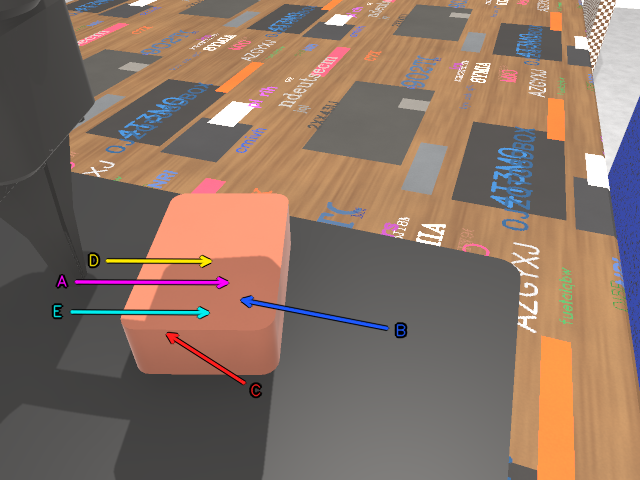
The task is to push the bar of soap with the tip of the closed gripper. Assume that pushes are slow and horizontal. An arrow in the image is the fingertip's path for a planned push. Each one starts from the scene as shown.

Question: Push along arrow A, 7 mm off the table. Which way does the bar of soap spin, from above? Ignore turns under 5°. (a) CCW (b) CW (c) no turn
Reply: c

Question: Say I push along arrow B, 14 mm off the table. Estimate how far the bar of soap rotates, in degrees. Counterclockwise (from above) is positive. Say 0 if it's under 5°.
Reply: -9

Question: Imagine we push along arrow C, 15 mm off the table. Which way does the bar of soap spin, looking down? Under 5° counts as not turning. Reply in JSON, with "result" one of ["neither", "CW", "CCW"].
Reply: {"result": "CW"}
